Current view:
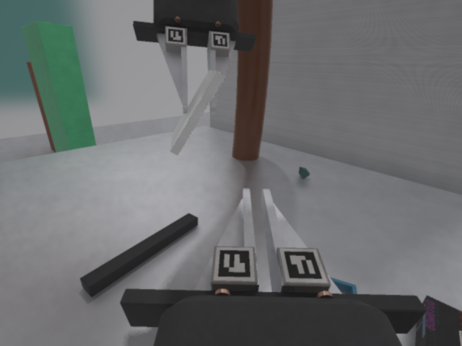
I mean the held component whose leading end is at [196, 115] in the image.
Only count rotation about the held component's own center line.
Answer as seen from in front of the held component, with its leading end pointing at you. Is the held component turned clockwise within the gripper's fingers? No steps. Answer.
yes

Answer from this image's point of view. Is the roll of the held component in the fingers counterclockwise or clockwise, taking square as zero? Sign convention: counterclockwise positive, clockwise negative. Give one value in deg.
-30

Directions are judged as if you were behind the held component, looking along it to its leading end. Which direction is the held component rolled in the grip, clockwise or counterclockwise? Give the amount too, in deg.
counterclockwise, 30°

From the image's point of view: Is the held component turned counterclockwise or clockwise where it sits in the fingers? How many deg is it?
clockwise, 30°
